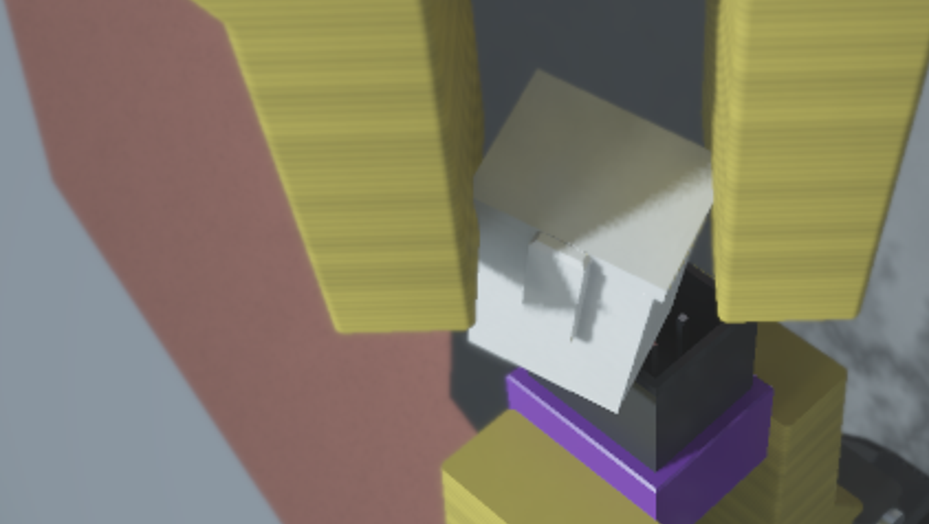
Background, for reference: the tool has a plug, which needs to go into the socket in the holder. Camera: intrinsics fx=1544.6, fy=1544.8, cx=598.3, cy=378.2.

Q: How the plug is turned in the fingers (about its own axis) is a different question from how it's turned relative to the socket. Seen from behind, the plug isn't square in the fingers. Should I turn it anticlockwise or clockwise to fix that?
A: anticlockwise
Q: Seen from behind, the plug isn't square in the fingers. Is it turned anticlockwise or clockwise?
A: clockwise
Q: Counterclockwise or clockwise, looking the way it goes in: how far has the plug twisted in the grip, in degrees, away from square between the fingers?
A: clockwise, 27 degrees
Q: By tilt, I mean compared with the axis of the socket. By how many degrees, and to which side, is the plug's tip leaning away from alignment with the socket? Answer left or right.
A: 6 degrees, left
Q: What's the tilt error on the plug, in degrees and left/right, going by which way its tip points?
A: 6° left
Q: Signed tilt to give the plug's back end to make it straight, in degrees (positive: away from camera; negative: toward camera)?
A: +17°
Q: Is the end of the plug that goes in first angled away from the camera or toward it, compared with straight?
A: away
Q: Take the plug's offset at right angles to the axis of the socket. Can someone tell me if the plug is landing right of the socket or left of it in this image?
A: It's landing left of it.
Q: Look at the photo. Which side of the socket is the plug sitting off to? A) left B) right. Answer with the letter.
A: A
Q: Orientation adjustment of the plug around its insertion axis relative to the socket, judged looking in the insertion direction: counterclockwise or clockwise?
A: clockwise
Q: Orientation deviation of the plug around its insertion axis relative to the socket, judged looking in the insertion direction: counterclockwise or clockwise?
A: counterclockwise
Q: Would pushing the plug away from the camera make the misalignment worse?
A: No
